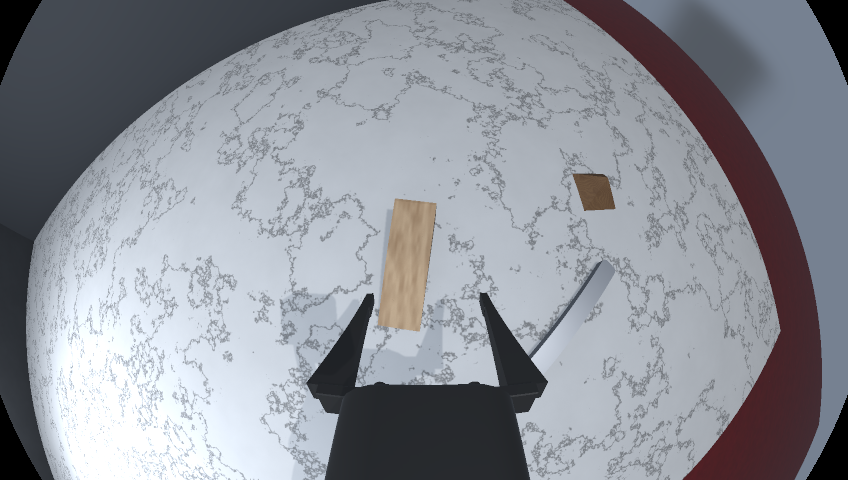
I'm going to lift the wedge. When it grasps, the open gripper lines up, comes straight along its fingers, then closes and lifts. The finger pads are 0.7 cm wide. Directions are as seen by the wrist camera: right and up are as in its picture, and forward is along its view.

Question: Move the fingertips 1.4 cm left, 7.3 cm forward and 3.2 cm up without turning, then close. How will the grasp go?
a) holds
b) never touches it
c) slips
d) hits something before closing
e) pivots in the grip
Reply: a

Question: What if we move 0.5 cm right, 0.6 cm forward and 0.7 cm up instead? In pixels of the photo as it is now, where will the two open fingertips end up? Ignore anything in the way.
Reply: (382, 285) and (485, 284)

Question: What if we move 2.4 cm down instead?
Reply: (375, 333) and (478, 332)
